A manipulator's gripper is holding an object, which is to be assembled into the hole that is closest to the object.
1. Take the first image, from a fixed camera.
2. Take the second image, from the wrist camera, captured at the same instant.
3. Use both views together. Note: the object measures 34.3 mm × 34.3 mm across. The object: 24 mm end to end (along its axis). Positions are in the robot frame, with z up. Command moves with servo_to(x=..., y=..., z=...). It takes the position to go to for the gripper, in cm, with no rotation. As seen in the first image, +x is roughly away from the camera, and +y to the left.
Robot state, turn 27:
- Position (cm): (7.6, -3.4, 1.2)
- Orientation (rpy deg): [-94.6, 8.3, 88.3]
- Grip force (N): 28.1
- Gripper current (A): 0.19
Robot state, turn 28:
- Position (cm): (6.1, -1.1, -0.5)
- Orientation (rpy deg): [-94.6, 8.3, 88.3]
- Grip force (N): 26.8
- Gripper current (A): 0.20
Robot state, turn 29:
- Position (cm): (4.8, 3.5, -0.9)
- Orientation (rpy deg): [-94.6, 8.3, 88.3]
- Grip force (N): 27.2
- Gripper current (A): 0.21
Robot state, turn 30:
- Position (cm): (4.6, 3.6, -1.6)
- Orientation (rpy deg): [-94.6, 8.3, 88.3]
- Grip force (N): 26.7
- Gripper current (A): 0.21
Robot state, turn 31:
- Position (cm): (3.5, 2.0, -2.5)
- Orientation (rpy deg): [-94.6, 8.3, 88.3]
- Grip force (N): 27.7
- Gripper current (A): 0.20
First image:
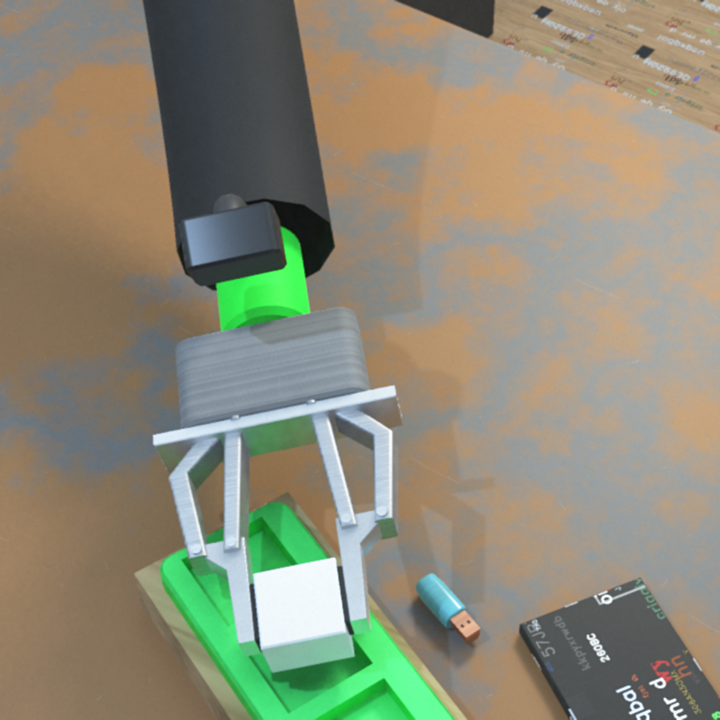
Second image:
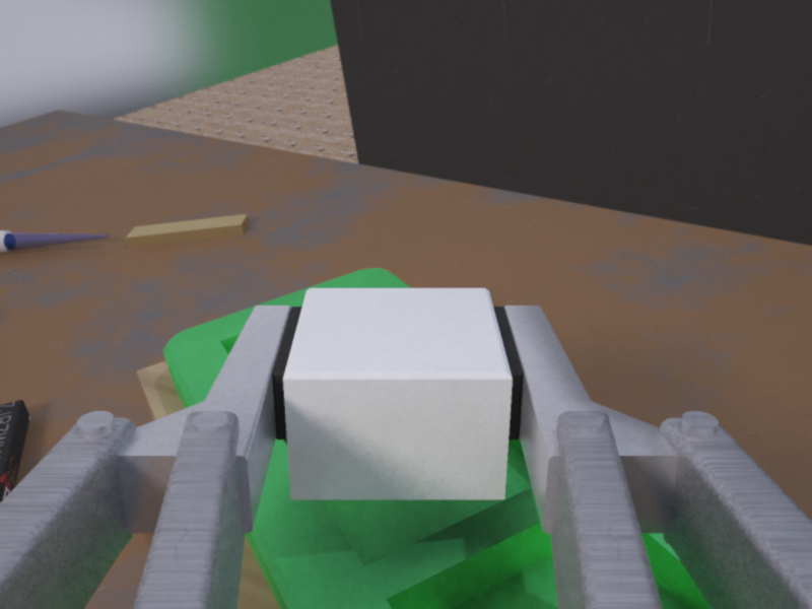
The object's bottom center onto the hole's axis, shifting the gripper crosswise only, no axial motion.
servo_to(x=2.9, y=2.3, z=-2.5)

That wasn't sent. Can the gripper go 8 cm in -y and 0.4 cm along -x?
servo_to(x=3.1, y=-6.0, z=-2.5)

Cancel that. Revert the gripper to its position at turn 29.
servo_to(x=4.8, y=3.5, z=-0.9)
